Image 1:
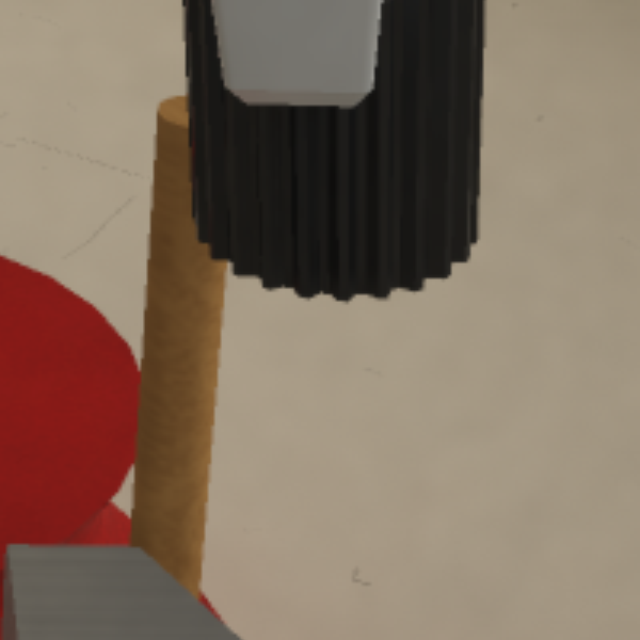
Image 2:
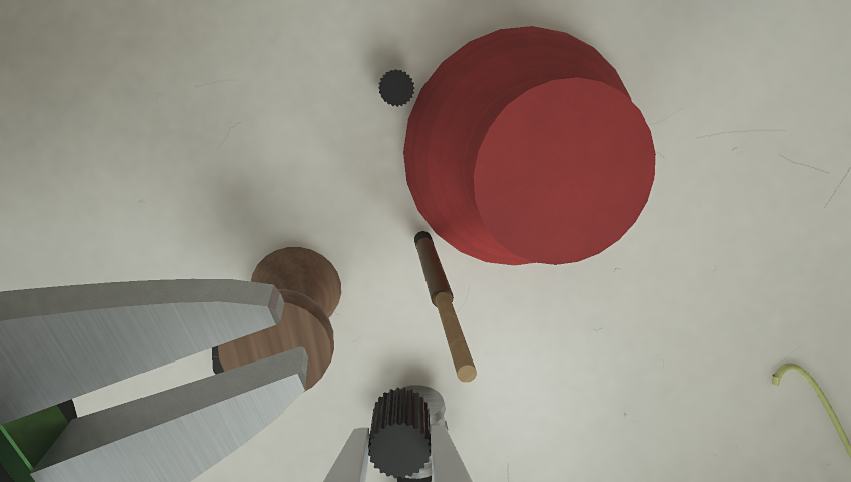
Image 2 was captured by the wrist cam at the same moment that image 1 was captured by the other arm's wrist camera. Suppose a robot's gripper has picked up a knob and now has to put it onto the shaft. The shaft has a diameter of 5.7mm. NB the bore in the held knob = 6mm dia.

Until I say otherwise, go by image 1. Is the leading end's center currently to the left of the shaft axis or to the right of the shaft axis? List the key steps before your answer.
Leading end at [332, 220], shaft at [198, 111]
Gap along the axis ≈ 2.9 mm
Pushed straight on, it lands at [327, 264]
Its miss has a component of 140.8 px to the right
Scale that way ≈ 15.89 px/mm
Offset = 140.8 / 15.89 = 8.9 mm
So: Right

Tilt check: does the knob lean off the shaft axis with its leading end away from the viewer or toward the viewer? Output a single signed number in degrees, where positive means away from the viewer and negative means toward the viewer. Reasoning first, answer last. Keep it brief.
If it were straight, the knob would be seen about 62° from end-on
It's seen about 58° from end-on
Its tail end leans 62 - 58 = 4° toward the viewer, so its leading end points away from the viewer
So: 4

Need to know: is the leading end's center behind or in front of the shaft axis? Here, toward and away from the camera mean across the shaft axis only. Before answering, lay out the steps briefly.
Image 1: leading end at [332, 220], shaft at [198, 111]
Image 2: leading end at [401, 412], shaft at [466, 373]
Let g be the gap along the axis, d the offset away from image 1's camera, and s the offset to the right in image 1
s ≈ 8.9 mm
In image 1 it looks -5.5 mm out along the axis: 0.91 g + 0.41 d - 0.02 s = -5.5
In image 2 it looks -21.1 mm across the axis (right is positive): 0.96 d - 0.26 s = -21.1
Solving: g = 3.0 mm, d = -19.6 mm
So: In front

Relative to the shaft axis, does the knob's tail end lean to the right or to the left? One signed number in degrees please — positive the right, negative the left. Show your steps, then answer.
Leading end at [332, 220]
10 mm back along its center line: [331, 65]
If it were straight, that would be at [349, 60]
The difference has a component of 18.2 px to the left
At about 18.72 px/mm, that's 18.2 / 18.72 = 1.0 mm
Its tail end leans asin(1.0 / 10) = 6° that way, so its leading end points to the right
So: -6
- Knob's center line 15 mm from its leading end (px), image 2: [399, 445]
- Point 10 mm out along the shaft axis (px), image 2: [473, 394]
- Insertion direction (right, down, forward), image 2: [-0.11, -0.31, 0.94]
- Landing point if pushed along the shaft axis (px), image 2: [400, 406]

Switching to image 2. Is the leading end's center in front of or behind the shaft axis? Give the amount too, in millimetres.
Behind, 6.0 mm

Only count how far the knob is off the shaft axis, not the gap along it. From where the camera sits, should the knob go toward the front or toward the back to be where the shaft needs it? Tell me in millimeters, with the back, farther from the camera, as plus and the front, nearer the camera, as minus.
-6.0 mm
